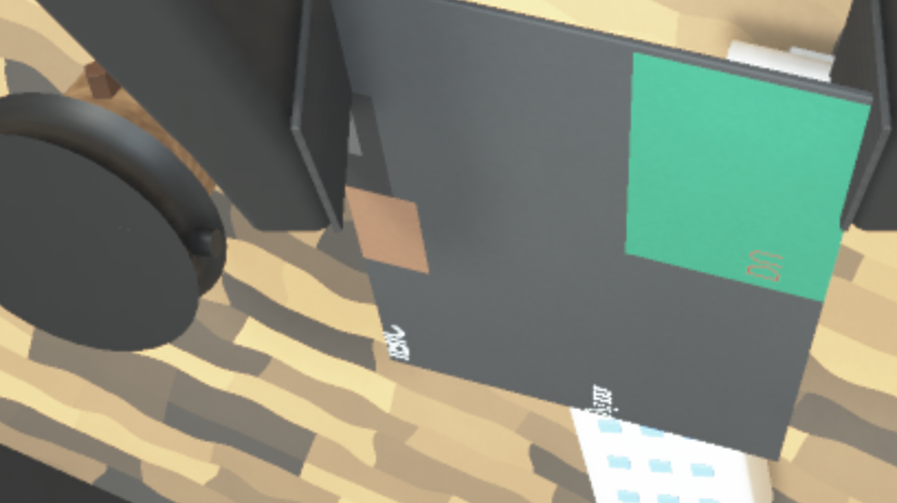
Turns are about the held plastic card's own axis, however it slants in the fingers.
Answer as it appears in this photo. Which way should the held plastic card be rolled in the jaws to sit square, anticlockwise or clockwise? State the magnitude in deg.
anticlockwise, 16 degrees

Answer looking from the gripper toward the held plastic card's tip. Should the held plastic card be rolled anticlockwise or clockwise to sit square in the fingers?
anticlockwise
